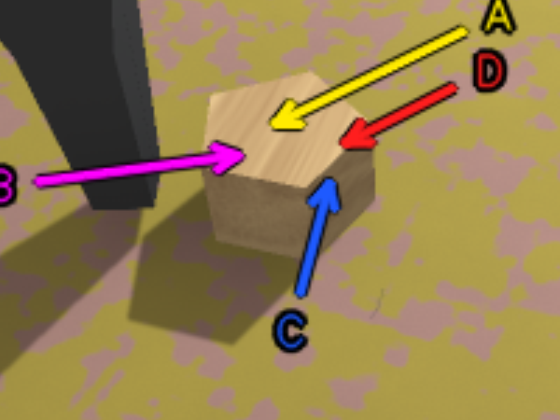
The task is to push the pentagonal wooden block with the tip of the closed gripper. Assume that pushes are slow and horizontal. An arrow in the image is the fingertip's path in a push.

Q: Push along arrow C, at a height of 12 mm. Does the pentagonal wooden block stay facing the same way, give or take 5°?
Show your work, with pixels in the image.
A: The push goes from (300, 293) to (329, 183).
In the image, it goes mostly up.
The center of mass is at (285, 166).
The push's line passes right of the center of mass.
Pushing up, right of the center of mass, turns it counterclockwise.
Answer: No
